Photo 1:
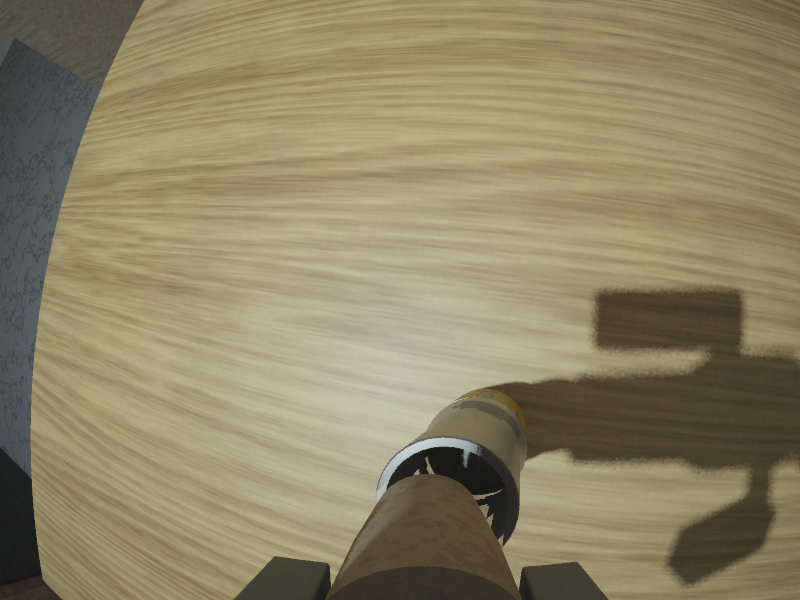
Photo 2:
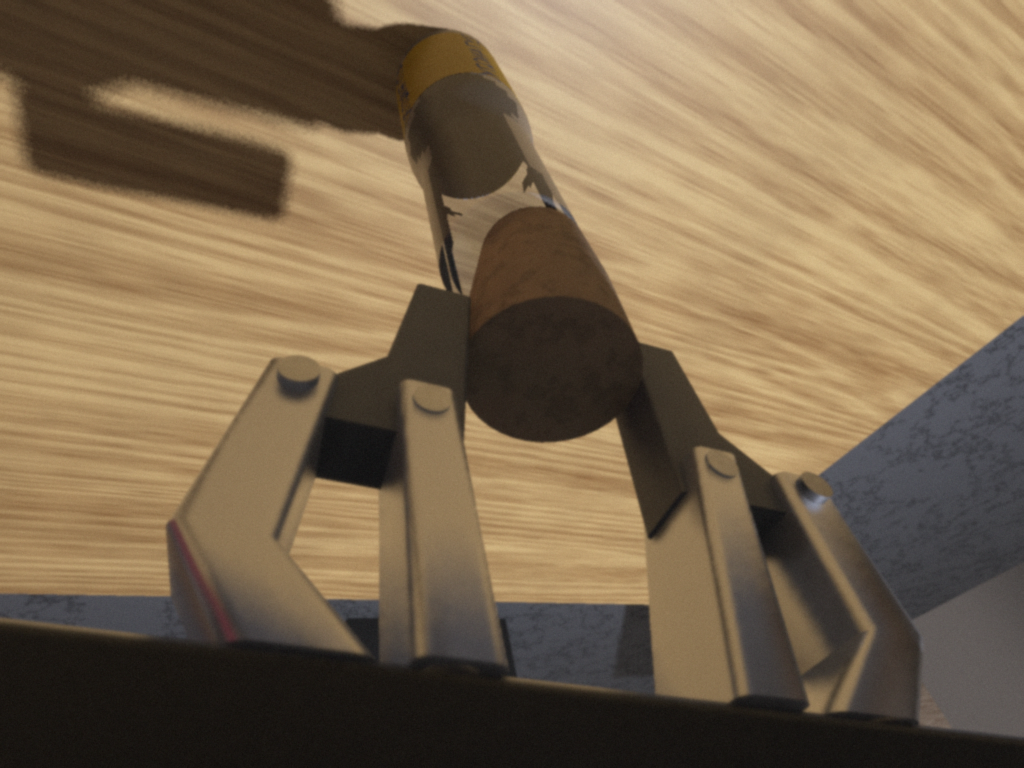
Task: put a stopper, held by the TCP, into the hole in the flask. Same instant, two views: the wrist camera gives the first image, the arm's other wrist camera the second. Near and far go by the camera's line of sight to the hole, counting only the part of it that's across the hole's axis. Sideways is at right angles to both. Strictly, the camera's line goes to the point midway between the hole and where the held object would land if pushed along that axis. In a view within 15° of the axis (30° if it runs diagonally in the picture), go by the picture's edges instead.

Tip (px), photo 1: [427, 522]
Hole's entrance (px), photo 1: [445, 506]
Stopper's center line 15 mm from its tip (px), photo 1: [426, 555]
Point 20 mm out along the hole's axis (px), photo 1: [425, 541]
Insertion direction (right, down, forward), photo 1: [0.27, 0.13, 0.95]
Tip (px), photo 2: [534, 258]
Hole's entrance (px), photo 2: [512, 261]
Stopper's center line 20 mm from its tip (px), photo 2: [540, 305]
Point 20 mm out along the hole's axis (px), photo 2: [532, 317]
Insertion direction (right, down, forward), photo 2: [-0.20, -0.70, 0.68]
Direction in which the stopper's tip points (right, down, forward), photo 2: [-0.03, -0.62, 0.78]
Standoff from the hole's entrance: 2.6 mm
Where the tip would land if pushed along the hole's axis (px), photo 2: [531, 252]
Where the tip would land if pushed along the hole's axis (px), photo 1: [429, 518]

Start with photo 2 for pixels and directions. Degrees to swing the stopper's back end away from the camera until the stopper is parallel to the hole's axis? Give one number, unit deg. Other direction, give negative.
+10

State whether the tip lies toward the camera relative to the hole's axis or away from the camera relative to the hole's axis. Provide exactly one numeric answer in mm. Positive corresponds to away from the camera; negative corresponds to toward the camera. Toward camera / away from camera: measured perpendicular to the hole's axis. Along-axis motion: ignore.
-0.4

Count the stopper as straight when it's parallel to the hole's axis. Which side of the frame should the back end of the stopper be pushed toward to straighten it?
Right

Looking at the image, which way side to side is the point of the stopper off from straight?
Right

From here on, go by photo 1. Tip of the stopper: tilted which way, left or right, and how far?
12° to the left

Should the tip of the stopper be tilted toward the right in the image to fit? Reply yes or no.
yes
